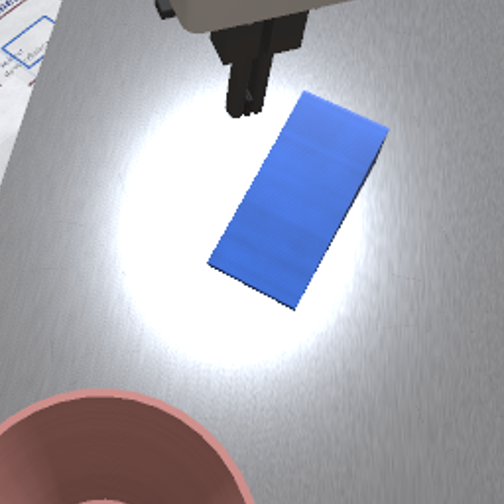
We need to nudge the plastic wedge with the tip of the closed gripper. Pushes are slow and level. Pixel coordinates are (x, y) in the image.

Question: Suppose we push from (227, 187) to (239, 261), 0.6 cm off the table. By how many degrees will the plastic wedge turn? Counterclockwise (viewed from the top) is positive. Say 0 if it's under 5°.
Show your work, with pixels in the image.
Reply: In the image, it goes mostly down.
The center of mass is at (309, 180). Projected to the push's height, it's at (307, 186).
The push's line passes left of the center of mass.
Pushing down, left of the center of mass, turns it counterclockwise.
Answer: 18
